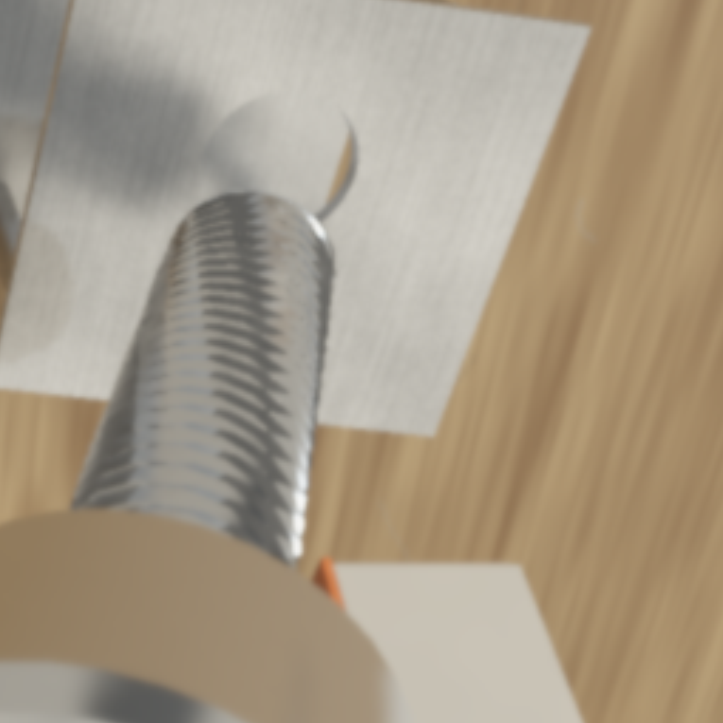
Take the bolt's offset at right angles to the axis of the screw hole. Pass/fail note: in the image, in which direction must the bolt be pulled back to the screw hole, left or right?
Right

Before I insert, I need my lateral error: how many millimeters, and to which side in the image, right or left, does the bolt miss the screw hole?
7.6 mm, left

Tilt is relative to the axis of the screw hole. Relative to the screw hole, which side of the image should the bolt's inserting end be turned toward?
Left

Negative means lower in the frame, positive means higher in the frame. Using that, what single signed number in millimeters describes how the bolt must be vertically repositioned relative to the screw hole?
+3.4 mm
